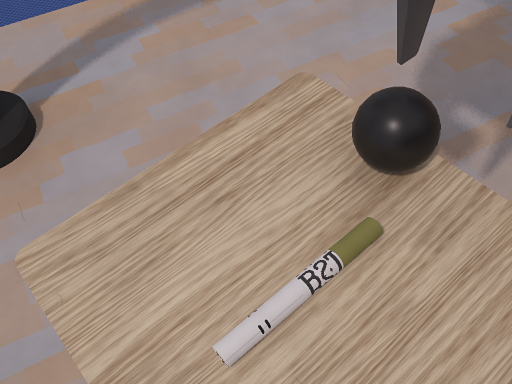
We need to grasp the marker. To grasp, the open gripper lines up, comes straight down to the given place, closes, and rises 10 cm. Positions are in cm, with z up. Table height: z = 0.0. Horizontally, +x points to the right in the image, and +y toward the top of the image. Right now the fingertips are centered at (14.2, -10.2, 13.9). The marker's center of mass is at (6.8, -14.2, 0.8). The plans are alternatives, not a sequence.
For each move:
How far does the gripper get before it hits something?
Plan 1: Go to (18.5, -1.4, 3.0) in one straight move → About 10.0 cm
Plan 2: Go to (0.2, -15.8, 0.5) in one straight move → About 18.7 cm
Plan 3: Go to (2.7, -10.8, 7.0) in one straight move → All the way
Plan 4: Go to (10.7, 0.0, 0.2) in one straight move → About 11.6 cm
